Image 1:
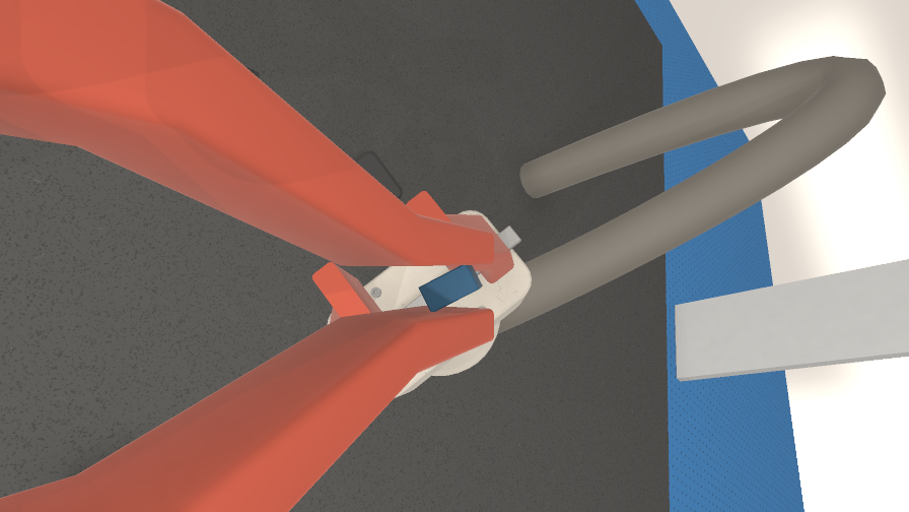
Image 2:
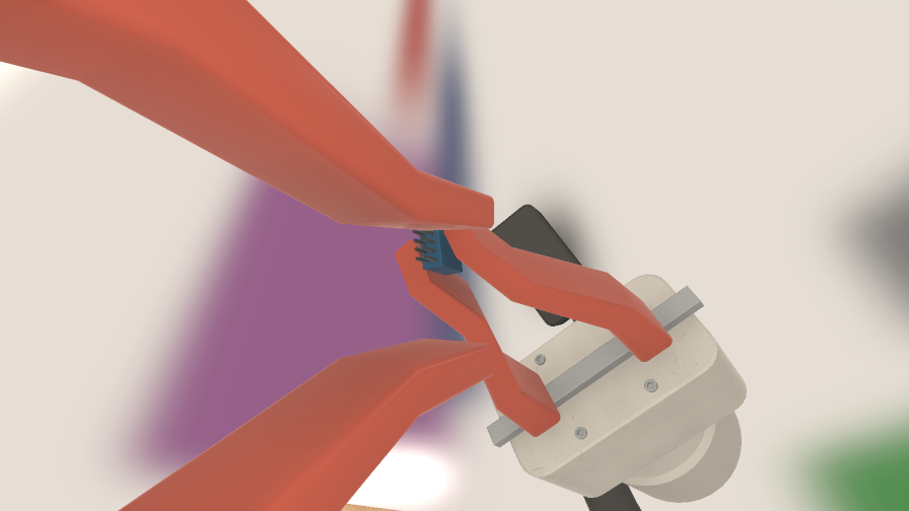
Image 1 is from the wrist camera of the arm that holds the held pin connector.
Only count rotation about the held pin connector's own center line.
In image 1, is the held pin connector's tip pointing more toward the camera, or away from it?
away

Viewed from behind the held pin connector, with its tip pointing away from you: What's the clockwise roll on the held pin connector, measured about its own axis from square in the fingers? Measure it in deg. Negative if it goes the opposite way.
-27

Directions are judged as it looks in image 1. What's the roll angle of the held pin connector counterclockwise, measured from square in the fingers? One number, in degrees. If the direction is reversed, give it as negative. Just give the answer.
27

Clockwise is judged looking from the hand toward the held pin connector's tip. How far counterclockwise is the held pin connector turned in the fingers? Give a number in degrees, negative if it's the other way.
27

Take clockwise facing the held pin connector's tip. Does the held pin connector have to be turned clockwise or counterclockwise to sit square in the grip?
counterclockwise
